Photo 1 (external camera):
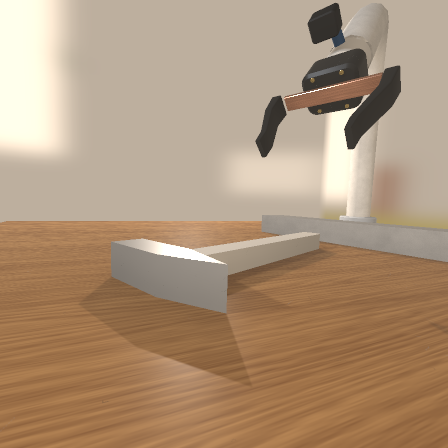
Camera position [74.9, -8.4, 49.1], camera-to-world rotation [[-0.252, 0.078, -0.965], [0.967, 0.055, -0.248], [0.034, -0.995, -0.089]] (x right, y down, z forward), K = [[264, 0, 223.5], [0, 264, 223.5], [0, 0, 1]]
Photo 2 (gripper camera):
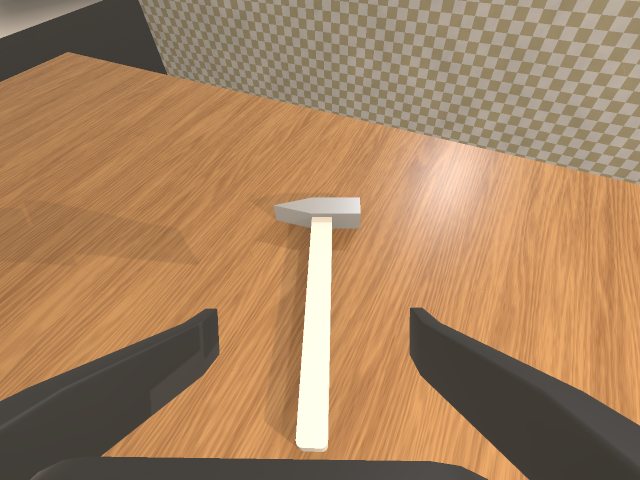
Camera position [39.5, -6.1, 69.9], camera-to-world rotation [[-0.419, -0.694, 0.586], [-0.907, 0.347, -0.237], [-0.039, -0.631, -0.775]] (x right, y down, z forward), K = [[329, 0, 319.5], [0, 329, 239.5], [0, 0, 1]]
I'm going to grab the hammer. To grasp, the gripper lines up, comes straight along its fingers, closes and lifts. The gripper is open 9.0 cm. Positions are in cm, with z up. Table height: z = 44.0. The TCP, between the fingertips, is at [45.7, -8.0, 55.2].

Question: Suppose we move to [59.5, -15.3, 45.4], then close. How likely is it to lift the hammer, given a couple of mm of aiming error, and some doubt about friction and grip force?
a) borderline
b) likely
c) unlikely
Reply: b

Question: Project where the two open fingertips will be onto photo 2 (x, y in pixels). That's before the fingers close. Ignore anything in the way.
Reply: [284, 224] and [374, 222]

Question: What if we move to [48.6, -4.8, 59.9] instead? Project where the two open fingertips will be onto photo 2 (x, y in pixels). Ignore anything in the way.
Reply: [87, 251] and [316, 248]

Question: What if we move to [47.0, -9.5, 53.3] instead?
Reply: [248, 315] and [412, 314]

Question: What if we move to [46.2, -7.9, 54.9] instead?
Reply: [215, 325] and [400, 324]

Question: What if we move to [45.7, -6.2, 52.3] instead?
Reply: [200, 368] and [371, 368]
